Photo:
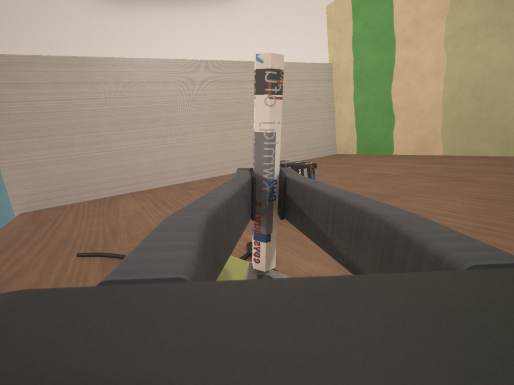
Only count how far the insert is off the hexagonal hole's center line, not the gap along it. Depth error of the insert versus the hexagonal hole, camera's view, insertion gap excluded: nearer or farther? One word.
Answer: farther
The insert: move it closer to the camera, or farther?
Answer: Closer
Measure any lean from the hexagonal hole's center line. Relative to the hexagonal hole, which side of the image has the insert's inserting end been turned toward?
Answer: Right
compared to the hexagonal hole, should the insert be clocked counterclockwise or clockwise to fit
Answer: clockwise
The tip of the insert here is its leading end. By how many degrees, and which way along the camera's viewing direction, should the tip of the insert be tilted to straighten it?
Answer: 8° toward the camera
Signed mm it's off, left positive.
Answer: 5 mm
